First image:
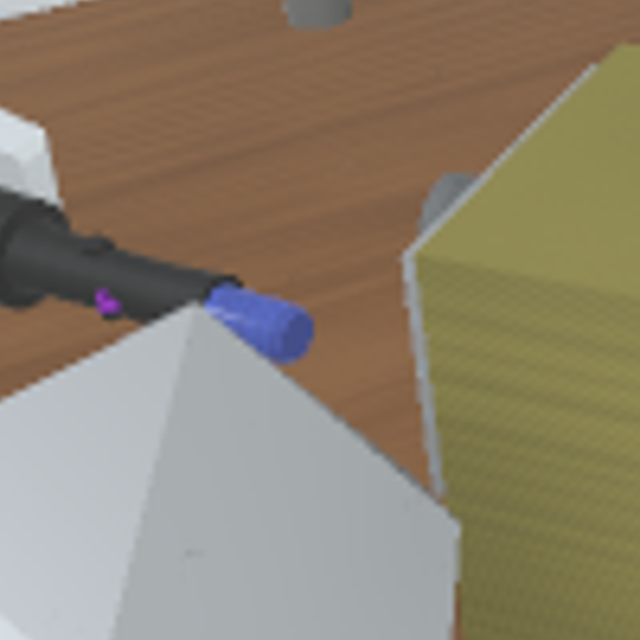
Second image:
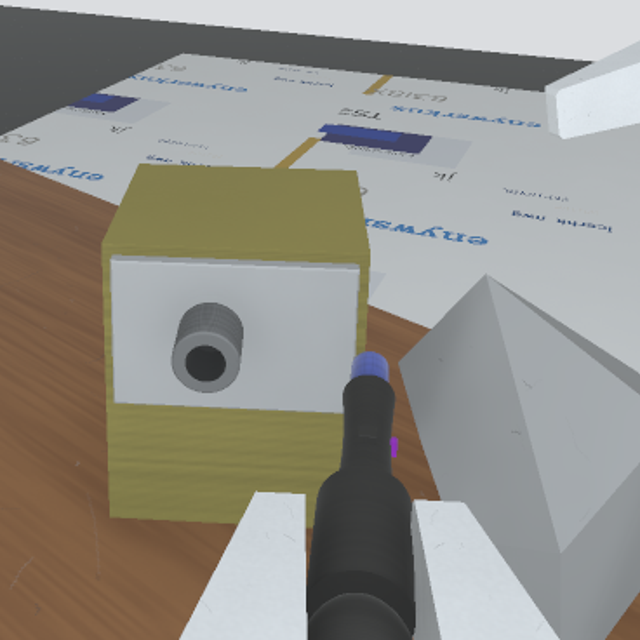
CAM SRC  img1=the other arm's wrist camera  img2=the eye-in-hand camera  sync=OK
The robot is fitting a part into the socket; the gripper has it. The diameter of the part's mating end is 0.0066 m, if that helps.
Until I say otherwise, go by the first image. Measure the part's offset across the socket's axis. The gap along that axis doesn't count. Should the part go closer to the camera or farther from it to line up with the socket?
Farther

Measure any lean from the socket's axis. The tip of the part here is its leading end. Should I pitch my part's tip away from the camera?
Yes.

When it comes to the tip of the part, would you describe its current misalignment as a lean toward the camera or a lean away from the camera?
Toward

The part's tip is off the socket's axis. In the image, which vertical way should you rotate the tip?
Up
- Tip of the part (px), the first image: (297, 337)
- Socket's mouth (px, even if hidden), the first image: (443, 223)
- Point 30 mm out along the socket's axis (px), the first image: (237, 186)
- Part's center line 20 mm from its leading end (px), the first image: (159, 294)
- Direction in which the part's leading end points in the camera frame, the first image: [0.86, 0.18, -0.48]
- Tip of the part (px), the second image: (370, 365)
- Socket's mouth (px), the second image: (205, 363)
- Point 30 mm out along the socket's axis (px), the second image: (188, 464)
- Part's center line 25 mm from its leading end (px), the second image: (366, 446)
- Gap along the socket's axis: 2 mm
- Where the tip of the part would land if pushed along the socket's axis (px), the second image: (369, 360)
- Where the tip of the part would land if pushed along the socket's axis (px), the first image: (310, 339)

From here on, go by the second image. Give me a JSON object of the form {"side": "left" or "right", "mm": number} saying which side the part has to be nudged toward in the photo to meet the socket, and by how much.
{"side": "left", "mm": 30}

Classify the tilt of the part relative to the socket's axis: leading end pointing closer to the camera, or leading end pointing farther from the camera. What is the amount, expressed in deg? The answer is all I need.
1° farther
